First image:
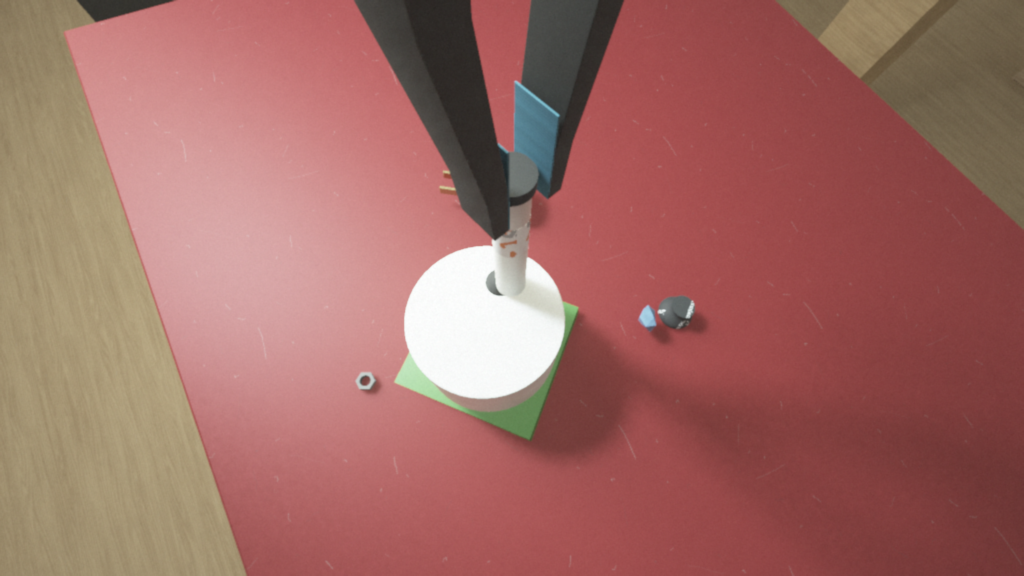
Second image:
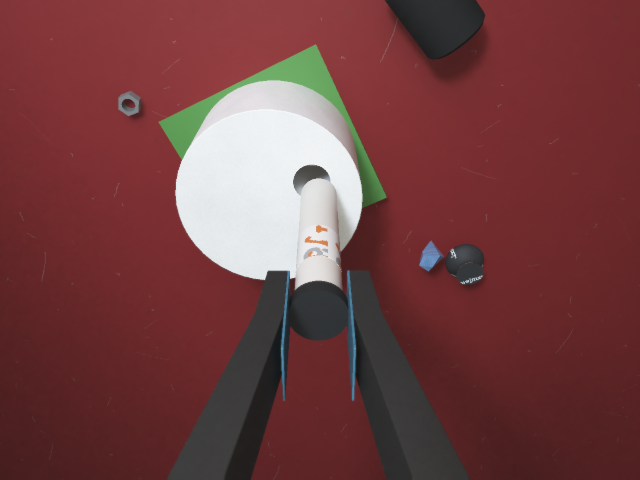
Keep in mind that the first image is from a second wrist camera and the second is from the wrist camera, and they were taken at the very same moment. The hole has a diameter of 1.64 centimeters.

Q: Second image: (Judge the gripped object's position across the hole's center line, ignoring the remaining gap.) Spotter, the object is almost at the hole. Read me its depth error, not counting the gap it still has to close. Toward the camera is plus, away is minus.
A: -4.9 mm
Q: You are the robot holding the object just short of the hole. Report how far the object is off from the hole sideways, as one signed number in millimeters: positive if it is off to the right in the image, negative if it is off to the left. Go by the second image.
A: +3.1 mm
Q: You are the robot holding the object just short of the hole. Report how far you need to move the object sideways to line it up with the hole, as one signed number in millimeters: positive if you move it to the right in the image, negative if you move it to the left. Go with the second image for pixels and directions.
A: -3.1 mm
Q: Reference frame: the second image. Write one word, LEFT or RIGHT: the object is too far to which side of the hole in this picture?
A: RIGHT
